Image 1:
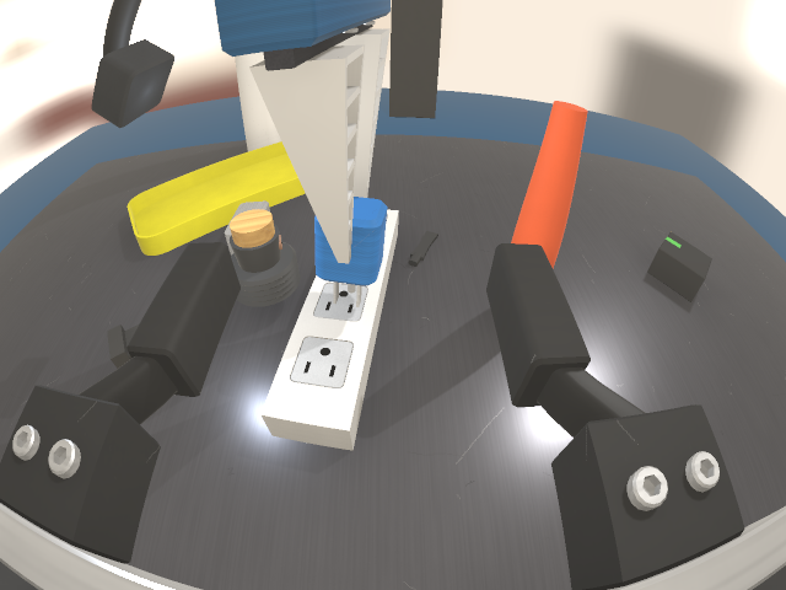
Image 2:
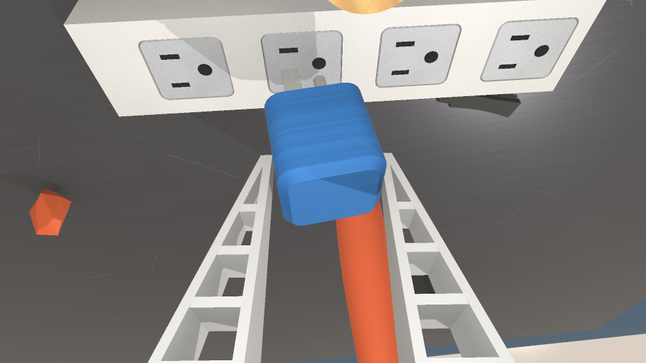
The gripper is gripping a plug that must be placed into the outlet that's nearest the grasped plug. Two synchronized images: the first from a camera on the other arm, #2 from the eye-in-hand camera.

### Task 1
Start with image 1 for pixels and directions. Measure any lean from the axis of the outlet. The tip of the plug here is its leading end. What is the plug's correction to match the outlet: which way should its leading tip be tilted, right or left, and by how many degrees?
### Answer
Right, 5 degrees

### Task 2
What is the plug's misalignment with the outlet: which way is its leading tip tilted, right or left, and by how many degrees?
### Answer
Left, 5 degrees

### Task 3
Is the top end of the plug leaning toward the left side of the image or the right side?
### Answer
Right side

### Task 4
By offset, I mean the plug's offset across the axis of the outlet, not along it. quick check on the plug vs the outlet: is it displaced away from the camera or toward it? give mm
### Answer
toward the camera, 1.7 mm

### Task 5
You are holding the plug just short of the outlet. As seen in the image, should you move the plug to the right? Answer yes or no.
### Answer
No

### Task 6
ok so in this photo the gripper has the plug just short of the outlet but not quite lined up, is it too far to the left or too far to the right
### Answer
too far to the right

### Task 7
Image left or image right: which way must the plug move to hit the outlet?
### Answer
Image left

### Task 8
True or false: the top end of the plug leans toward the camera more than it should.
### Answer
False

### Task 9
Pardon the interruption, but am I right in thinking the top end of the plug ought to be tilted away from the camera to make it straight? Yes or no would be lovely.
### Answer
No

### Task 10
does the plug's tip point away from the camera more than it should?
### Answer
no
